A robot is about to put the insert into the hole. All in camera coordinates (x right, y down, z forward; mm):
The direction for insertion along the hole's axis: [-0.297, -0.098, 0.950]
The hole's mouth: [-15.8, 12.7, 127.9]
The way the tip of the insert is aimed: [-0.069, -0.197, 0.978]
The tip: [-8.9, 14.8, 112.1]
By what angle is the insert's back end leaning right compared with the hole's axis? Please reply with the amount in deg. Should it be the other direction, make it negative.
-13

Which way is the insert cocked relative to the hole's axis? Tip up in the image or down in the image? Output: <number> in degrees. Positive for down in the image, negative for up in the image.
-5

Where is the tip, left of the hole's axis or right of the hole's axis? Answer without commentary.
Right

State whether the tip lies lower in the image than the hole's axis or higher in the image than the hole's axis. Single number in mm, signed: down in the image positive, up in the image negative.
0
